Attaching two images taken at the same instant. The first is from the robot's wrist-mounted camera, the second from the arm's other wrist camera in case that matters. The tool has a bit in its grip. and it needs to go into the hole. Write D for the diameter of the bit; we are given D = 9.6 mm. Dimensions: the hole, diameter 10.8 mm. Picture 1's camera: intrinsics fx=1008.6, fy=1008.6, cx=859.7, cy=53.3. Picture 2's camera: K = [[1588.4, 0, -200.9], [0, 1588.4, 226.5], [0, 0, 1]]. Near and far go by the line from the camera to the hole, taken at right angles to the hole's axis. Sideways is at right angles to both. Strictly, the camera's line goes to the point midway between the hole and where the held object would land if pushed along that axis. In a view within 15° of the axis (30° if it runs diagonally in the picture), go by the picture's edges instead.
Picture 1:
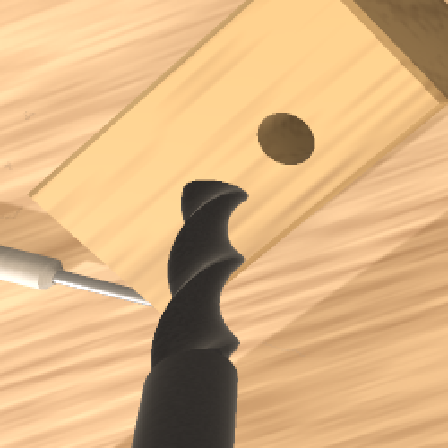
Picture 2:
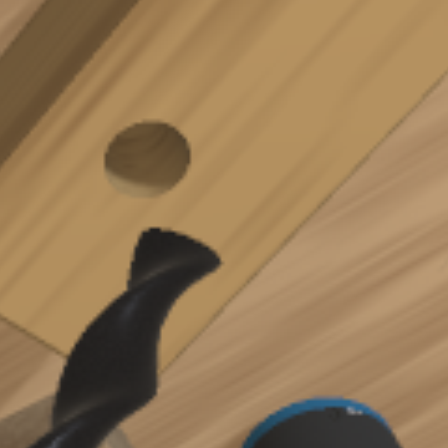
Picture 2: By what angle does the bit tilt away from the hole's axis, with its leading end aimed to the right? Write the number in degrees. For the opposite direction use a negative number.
28
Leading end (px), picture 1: (216, 192)
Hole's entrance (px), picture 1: (286, 139)
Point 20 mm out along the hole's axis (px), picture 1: (222, 183)
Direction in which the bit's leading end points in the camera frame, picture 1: [-0.48, -0.28, 0.83]
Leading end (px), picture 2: (180, 249)
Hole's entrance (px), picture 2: (146, 160)
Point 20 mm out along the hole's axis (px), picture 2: (180, 238)
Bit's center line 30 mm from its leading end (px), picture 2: (91, 413)
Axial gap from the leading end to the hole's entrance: 22.9 mm
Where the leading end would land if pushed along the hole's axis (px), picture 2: (142, 158)
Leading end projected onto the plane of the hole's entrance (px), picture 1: (289, 141)
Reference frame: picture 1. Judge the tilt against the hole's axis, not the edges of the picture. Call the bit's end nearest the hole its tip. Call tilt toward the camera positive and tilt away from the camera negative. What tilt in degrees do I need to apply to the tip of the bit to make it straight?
+24°
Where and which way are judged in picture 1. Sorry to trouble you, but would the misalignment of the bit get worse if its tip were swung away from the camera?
Yes
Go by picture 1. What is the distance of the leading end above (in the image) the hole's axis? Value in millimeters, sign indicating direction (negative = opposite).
-0.6
